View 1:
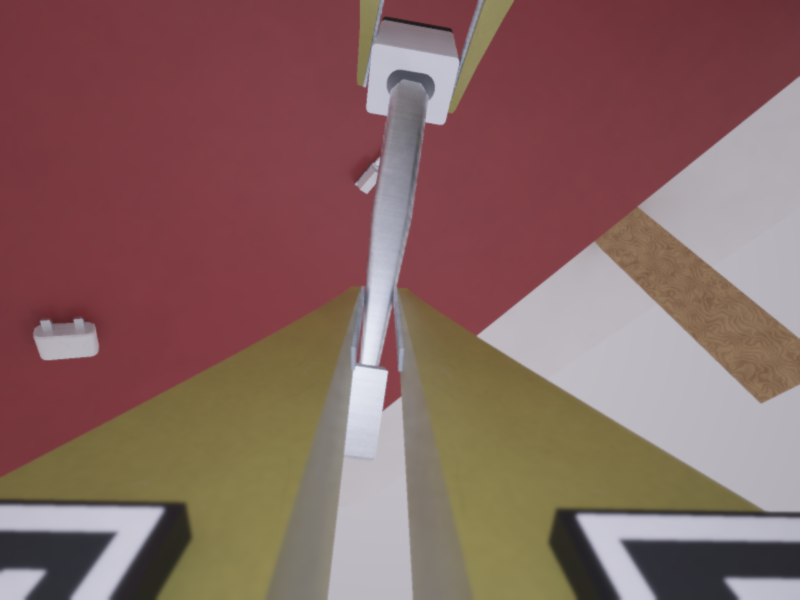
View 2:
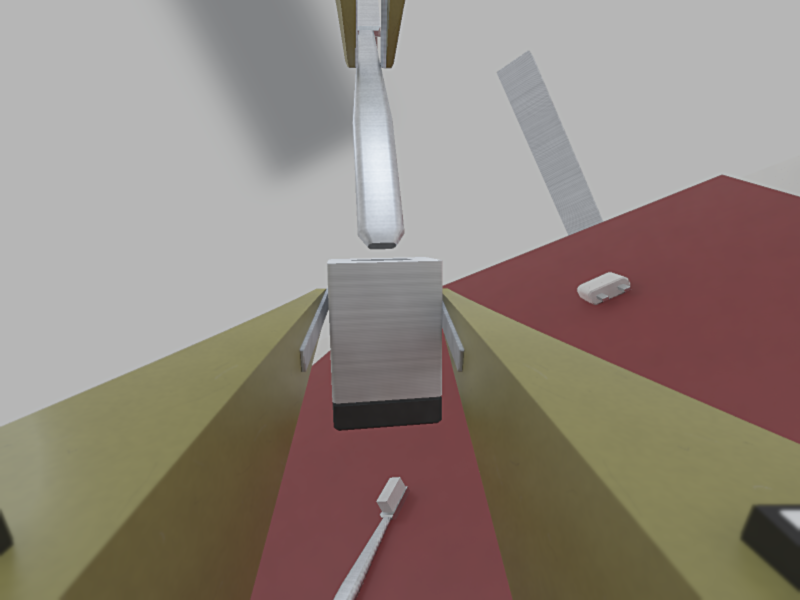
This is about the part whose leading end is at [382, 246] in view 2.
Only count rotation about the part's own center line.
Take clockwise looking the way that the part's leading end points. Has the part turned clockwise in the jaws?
yes

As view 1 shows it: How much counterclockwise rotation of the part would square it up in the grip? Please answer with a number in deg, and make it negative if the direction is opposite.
6

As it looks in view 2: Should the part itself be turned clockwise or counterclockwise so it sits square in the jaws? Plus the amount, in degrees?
clockwise, 6°
